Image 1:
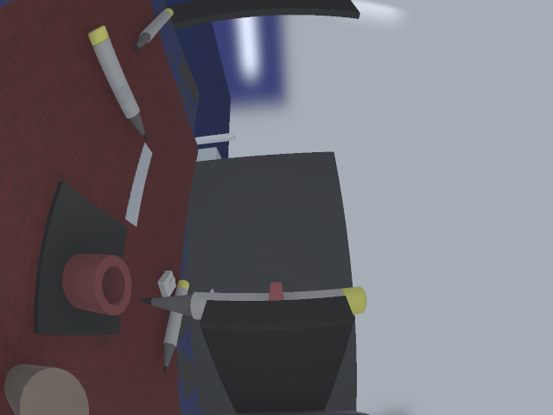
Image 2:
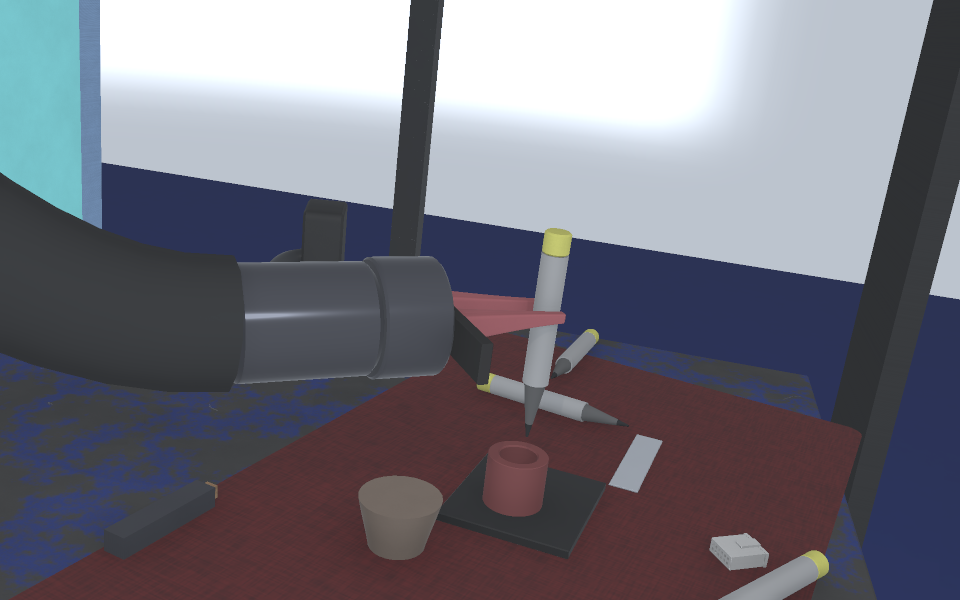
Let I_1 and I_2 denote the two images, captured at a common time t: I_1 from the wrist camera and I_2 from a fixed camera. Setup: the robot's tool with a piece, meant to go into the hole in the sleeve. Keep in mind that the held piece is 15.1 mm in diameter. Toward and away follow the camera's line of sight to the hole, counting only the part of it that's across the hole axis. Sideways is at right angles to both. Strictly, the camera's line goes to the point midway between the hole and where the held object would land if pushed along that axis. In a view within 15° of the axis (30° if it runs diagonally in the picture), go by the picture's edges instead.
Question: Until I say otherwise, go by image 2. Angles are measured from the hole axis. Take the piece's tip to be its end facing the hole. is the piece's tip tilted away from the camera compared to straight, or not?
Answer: yes
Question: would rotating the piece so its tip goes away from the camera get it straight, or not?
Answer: no
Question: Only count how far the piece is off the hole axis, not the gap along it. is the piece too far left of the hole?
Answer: no
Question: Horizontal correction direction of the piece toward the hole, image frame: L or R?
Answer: L
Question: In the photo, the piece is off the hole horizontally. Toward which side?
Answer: The right side
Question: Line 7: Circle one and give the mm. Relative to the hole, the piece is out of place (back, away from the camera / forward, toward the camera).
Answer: Forward, toward the camera, 8.1 mm
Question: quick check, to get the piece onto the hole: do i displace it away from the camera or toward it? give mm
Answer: away from the camera, 8.1 mm
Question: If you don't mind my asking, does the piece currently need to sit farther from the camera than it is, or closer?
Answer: farther
